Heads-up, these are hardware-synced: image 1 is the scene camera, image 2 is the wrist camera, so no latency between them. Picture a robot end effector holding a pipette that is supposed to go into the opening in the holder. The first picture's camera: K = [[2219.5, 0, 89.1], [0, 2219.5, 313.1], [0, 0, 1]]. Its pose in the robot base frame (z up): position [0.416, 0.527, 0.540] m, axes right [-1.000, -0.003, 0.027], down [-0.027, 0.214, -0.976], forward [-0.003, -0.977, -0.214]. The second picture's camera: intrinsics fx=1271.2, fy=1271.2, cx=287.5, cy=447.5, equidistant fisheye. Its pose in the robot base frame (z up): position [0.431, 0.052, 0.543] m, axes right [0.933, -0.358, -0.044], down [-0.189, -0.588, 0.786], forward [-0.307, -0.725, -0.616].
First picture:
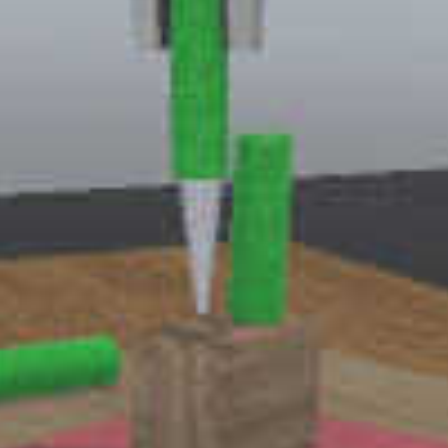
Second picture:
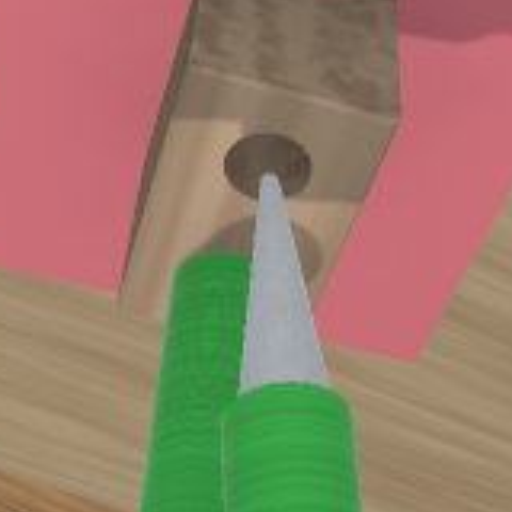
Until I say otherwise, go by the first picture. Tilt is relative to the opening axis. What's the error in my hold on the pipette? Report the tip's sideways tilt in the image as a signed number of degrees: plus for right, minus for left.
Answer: 2.9°
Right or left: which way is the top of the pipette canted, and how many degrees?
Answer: Left, 2.9 degrees
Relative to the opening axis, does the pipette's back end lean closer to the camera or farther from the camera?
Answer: Farther
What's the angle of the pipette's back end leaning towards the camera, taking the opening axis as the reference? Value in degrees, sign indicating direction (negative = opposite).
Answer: -10.6
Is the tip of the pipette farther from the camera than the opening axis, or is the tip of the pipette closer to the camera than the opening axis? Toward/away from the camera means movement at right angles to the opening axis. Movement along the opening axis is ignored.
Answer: Closer
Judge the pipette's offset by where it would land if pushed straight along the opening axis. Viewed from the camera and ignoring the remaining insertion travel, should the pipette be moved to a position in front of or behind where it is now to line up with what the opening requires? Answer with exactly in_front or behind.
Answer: behind
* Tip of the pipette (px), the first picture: (202, 314)
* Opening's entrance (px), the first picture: (206, 333)
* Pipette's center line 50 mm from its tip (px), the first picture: (200, 124)
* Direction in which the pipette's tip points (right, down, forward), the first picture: [0.01, 1.00, 0.03]
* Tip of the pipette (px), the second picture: (269, 179)
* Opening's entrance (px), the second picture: (267, 167)
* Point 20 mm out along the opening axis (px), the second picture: (258, 269)
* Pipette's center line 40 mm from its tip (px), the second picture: (288, 446)
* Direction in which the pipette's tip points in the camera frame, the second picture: [-0.06, -0.87, 0.48]
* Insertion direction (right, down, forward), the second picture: [0.04, -0.79, 0.62]
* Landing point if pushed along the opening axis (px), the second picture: (271, 153)
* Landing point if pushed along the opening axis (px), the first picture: (201, 334)
